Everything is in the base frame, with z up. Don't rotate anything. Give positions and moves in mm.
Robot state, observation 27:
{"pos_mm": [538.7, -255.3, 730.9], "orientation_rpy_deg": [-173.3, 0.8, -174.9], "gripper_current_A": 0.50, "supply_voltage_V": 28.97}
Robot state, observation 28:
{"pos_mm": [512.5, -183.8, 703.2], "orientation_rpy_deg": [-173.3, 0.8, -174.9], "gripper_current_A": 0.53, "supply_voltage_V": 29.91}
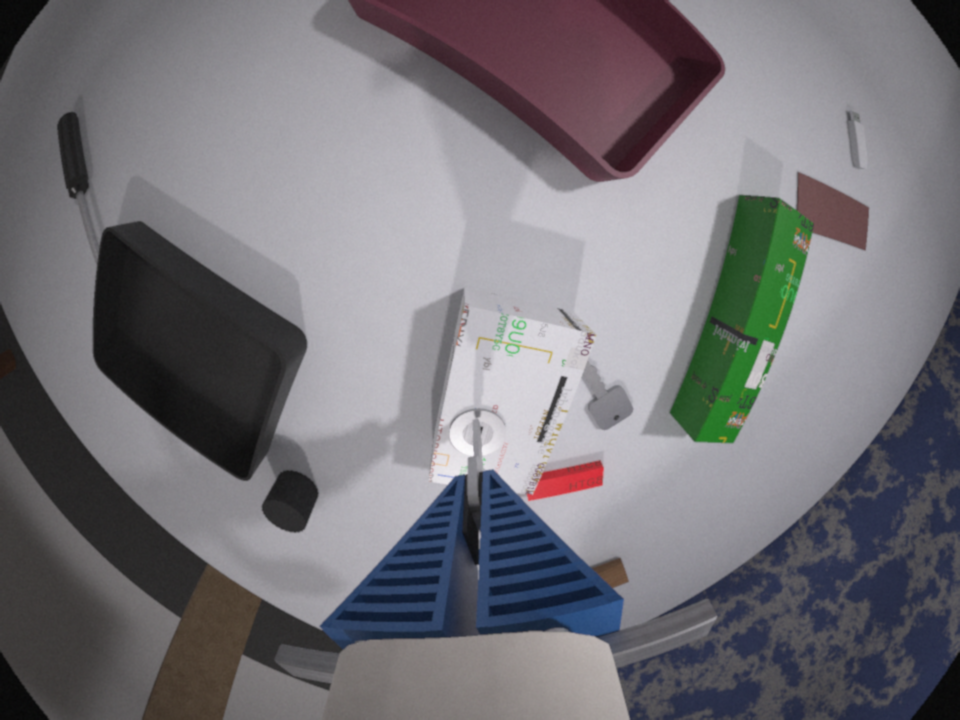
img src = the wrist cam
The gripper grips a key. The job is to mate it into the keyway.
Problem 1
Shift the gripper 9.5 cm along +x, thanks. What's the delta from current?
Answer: [95.0, 0.0, 0.0]
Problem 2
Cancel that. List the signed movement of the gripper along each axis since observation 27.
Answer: [-26.2, 71.5, -27.7]
